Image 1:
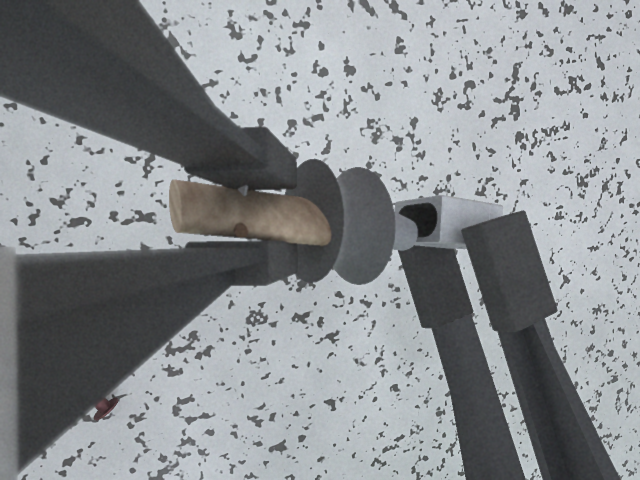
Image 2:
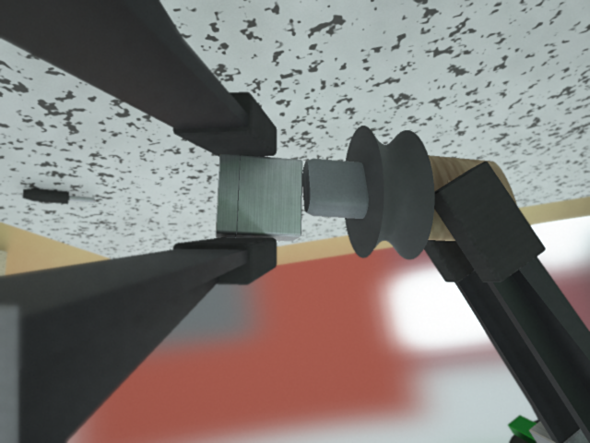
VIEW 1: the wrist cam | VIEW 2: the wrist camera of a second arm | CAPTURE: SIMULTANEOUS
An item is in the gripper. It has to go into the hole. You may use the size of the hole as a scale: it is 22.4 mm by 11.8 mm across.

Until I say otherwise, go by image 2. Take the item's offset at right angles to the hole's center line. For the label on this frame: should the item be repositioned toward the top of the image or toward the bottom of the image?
Bottom
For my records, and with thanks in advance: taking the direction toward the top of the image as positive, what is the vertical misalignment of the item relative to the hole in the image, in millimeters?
+6 mm
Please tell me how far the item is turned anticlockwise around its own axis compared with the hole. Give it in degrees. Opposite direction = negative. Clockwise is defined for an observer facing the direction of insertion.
-20
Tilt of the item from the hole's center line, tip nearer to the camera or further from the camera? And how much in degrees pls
0°
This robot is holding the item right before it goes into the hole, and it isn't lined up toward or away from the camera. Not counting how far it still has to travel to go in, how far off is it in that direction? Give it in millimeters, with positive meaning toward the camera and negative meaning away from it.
+2 mm
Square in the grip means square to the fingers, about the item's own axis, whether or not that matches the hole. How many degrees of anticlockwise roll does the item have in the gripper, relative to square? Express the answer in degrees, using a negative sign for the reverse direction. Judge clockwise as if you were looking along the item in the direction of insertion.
-20
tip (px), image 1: (401, 230)
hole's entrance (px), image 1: (415, 220)
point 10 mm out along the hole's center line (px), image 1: (391, 217)
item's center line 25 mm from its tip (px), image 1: (339, 222)
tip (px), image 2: (306, 186)
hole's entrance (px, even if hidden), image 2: (297, 202)
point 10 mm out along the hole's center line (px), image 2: (325, 203)
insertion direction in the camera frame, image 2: [-0.98, -0.05, -0.19]
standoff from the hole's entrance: 2 mm
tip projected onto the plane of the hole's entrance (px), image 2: (299, 185)
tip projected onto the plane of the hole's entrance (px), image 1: (406, 230)
